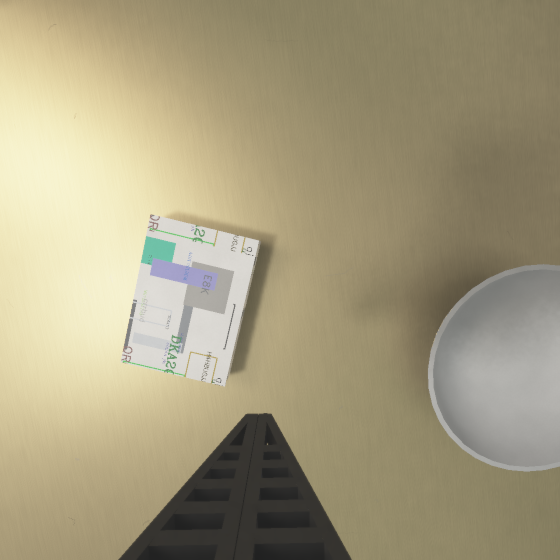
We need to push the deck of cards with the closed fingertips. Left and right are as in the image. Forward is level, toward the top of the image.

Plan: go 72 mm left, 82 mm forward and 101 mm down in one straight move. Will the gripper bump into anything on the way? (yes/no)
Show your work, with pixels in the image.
Path of the gripper's tip: (258, 421) to (158, 218)
Height above the table: 102 mm to 1 mm
After 123 mm, a finger hits the deck of cards at (175, 243).
Answer: yes
